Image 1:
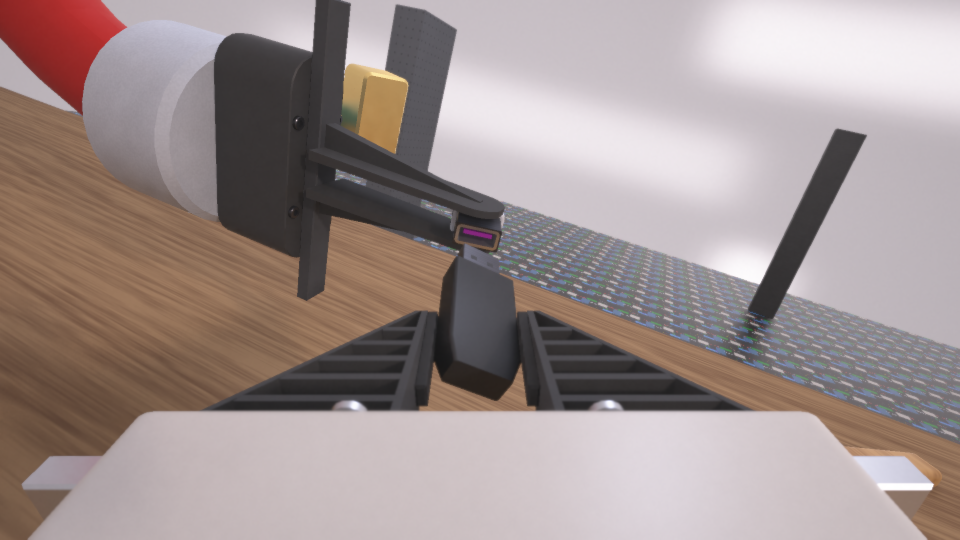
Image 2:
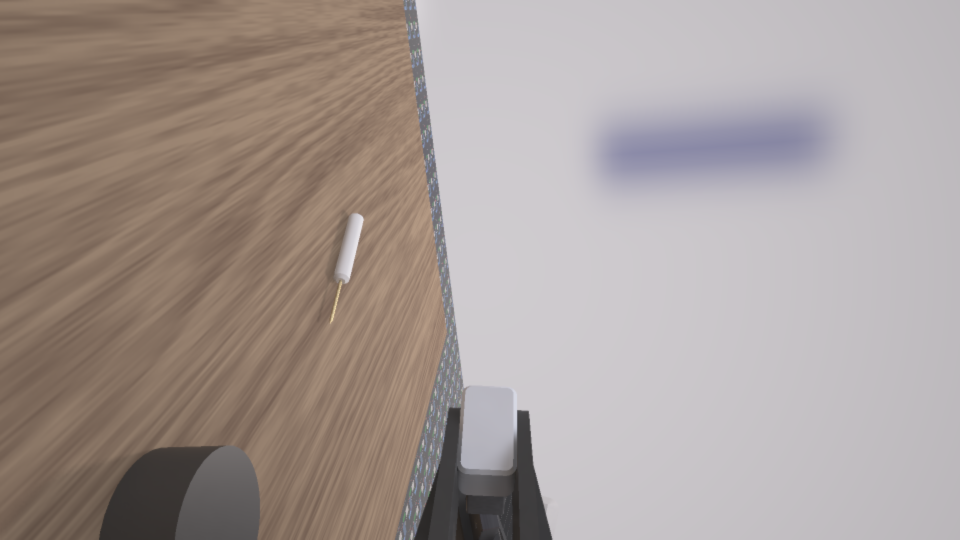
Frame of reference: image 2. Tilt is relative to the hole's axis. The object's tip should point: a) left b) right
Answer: a
